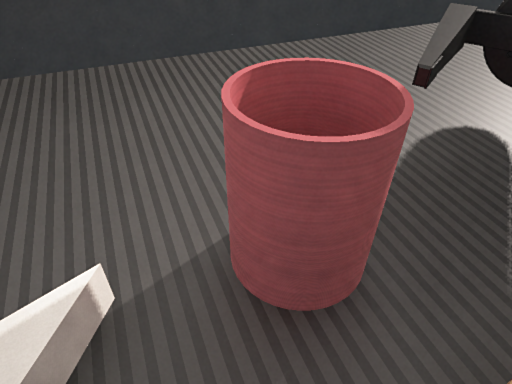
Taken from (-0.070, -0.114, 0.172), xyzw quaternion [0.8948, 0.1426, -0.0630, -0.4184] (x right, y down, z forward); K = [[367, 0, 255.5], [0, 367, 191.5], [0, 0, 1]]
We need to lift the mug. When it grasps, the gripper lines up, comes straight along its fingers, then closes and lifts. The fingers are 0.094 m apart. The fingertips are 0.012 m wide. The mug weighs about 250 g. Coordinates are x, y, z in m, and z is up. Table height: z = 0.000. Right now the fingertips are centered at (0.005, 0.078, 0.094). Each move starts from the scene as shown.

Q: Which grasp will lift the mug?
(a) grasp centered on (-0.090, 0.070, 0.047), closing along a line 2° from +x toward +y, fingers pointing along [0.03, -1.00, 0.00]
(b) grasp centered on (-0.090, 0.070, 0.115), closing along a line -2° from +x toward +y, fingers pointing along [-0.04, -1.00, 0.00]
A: (a)

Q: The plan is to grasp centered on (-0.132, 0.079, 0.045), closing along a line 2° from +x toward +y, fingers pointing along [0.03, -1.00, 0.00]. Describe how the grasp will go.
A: A finger hits the mug on the way in.

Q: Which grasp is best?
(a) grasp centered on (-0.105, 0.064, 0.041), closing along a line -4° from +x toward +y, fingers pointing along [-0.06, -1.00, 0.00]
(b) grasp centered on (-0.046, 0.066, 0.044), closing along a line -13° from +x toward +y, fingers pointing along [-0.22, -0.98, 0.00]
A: (a)

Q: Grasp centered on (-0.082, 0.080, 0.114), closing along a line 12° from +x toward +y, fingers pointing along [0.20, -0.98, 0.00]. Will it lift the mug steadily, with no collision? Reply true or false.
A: false
